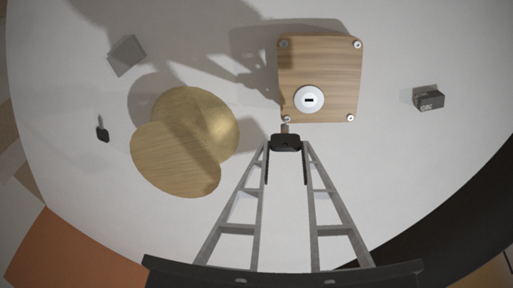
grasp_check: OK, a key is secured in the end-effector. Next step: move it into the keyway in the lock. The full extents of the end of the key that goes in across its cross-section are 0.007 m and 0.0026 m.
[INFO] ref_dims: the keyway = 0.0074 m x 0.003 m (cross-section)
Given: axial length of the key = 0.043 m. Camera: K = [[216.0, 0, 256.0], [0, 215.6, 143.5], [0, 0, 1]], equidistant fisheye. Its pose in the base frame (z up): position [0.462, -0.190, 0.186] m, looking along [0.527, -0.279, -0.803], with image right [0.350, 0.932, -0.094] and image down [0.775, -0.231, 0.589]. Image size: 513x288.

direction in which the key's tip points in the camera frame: [0.10, -0.48, 0.87]
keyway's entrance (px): x=309, y=100
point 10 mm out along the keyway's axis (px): x=310, y=105
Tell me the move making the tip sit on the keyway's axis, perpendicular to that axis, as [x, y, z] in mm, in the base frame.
[-15.3, 25.4, 0.0]
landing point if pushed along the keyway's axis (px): x=284, y=123
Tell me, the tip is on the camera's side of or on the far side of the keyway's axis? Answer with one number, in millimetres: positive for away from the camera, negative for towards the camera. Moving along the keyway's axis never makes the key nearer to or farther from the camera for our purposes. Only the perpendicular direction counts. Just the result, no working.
18.7
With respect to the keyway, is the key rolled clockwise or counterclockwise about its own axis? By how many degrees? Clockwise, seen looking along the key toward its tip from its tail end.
Can't tell exactly from this view: somewhere between 25 deg clockwise and 6 deg counterclockwise. I'd look again from closer, or from another side.
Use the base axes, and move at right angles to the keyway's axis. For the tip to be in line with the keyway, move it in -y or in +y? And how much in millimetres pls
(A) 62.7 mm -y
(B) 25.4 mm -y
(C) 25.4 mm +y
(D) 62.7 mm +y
C
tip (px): x=284, y=124
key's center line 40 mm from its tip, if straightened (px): x=285, y=153
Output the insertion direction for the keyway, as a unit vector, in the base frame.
[0.00, 0.00, -1.00]
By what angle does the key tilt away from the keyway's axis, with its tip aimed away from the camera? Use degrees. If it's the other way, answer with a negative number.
7
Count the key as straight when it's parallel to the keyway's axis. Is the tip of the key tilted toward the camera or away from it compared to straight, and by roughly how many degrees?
Away from the camera, 7°
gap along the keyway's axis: 1.9 mm
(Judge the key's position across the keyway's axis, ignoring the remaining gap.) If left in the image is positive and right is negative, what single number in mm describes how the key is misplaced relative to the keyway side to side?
+23.0 mm
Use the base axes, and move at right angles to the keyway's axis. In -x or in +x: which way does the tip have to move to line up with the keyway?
-x
